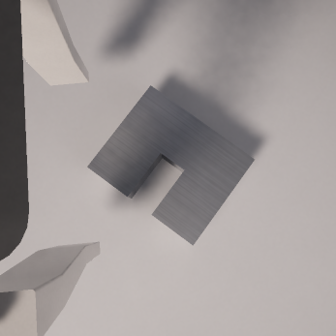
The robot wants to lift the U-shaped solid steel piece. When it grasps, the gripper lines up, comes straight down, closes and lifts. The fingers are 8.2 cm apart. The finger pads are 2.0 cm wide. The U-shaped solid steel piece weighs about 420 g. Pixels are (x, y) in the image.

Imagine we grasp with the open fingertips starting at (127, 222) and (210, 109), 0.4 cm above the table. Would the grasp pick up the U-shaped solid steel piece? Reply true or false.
true
